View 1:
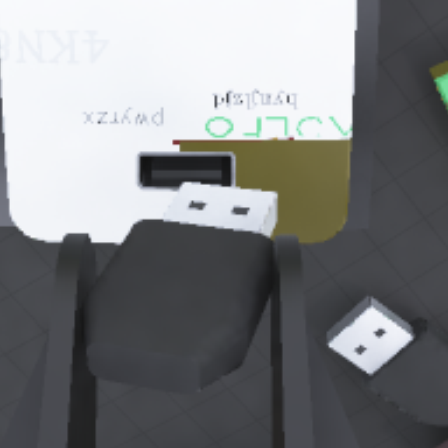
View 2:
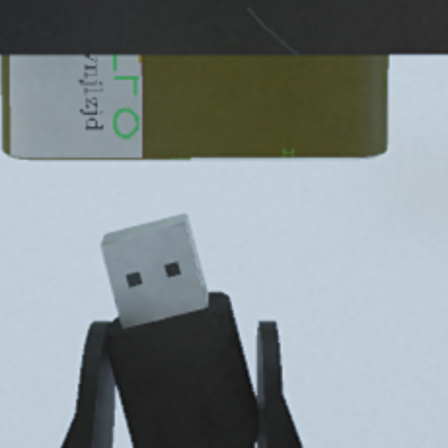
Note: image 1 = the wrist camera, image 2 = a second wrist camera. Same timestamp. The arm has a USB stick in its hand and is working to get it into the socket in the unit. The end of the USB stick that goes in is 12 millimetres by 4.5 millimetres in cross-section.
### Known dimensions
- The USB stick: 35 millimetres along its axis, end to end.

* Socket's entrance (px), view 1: (185, 171)
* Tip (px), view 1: (230, 201)
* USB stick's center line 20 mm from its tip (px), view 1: (185, 287)
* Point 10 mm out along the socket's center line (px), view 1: (183, 204)
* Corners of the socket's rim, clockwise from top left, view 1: (139, 154), (231, 155), (231, 187), (140, 186)
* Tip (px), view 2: (144, 227)
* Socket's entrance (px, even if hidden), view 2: (186, 136)
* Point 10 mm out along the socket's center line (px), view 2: (187, 210)
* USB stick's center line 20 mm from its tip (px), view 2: (181, 369)
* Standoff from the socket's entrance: 13.1 mm
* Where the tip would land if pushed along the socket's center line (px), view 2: (143, 132)
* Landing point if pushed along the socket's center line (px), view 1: (229, 157)

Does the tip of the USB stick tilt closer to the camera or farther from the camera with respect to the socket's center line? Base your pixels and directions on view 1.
Closer

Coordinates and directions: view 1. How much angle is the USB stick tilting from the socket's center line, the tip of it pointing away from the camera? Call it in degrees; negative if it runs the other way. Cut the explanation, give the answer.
-2.6

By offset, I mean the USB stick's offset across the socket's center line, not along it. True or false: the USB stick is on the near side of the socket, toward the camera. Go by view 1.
True

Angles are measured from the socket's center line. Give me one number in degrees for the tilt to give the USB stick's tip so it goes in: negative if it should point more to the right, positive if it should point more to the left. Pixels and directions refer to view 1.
+14.5°

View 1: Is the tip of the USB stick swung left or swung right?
It's swung right.

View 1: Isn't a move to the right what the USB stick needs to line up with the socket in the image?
No

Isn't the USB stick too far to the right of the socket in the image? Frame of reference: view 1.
Yes

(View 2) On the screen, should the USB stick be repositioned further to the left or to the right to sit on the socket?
It should be repositioned further to the right.

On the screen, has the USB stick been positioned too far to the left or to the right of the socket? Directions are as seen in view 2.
It has been positioned too far to the left.

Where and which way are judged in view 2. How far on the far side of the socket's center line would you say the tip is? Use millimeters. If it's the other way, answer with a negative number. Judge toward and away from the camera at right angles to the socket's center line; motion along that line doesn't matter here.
2.5
